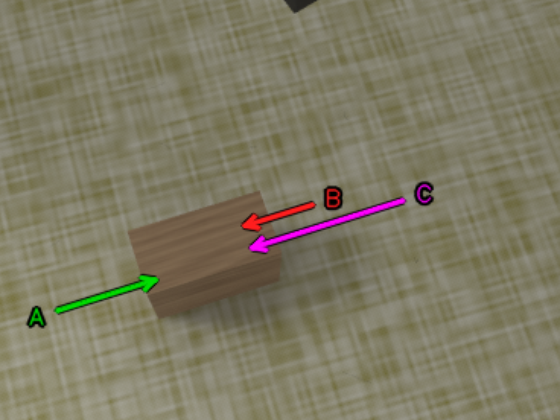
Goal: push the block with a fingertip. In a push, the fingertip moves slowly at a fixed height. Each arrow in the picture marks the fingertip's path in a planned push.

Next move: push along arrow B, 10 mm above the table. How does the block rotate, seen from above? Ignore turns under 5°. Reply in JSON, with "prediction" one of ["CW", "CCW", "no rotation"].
{"prediction": "CCW"}
